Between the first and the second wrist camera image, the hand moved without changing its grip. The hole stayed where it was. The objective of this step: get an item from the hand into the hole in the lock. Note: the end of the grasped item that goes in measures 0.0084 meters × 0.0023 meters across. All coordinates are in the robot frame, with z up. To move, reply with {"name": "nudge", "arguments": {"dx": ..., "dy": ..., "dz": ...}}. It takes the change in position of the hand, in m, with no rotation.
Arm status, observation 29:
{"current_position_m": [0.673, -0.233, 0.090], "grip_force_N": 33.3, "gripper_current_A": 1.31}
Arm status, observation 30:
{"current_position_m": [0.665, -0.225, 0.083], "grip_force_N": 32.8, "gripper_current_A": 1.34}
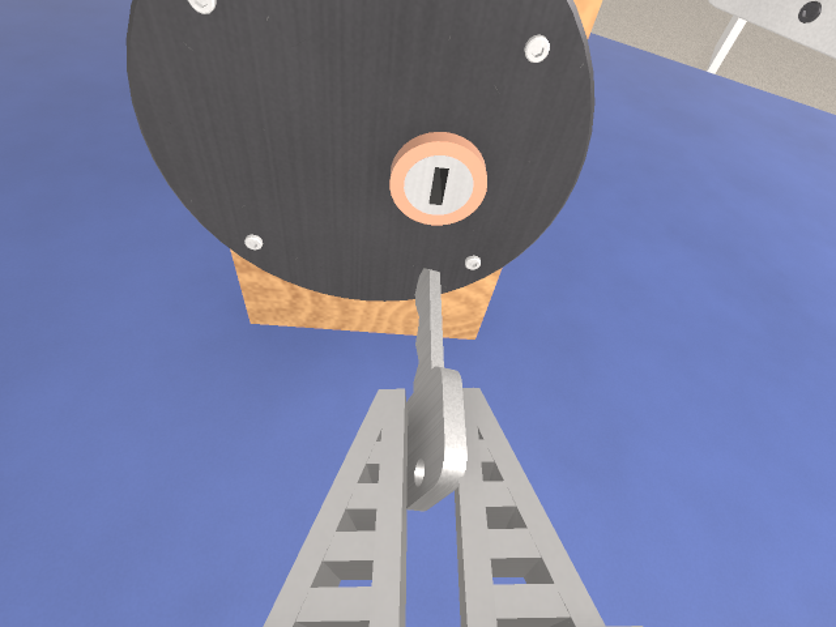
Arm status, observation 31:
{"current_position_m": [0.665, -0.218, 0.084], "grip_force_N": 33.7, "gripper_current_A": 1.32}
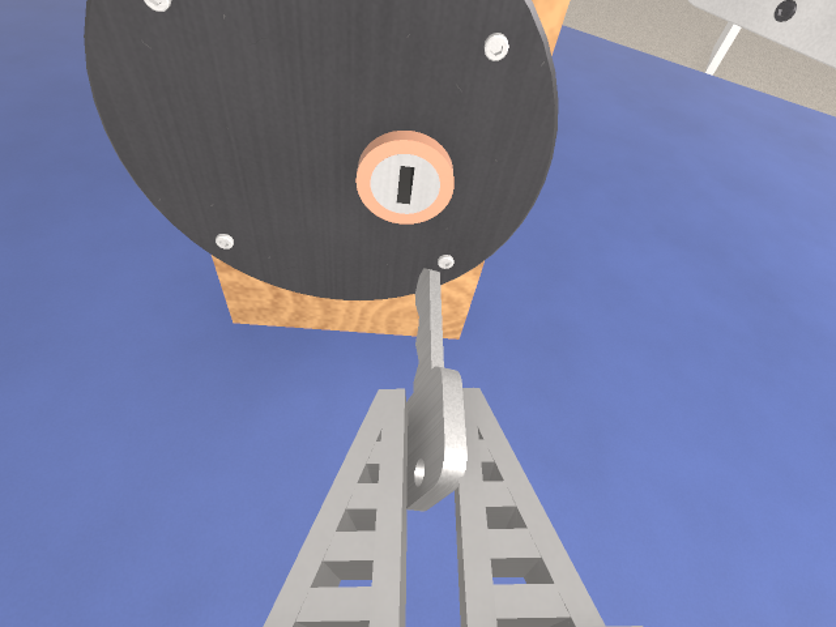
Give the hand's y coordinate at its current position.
-0.218
